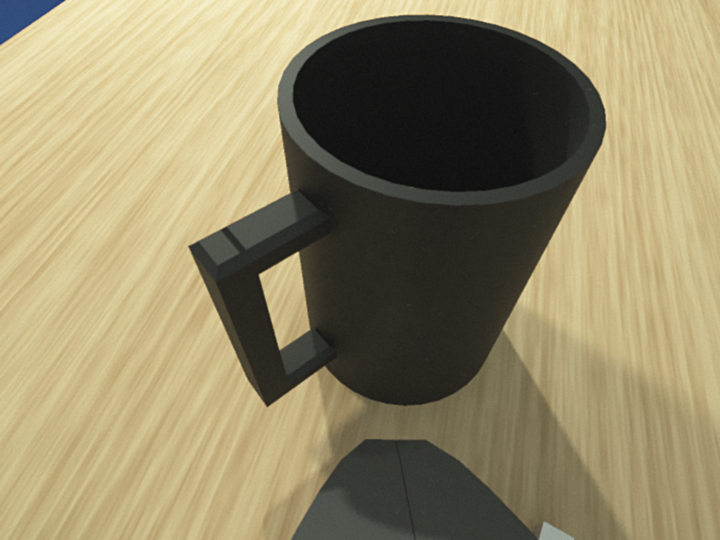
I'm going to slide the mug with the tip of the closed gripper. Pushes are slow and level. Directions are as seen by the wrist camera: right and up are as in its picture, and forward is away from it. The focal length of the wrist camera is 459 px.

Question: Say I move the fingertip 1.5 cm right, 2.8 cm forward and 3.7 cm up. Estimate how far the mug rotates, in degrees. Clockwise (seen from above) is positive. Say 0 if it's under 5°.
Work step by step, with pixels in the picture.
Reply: The push goes from (394, 448) to (437, 287).
In the picture, it goes mostly up.
The center of mass is at (398, 256). Projected to the push's height, it's at (399, 243).
The push's line passes right of the center of mass.
Pushing up, right of the center of mass, turns it counterclockwise.
Answer: -9

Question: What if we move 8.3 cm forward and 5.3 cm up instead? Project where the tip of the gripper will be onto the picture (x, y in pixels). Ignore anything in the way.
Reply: (379, 242)

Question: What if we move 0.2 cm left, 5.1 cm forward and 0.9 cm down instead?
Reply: (378, 416)
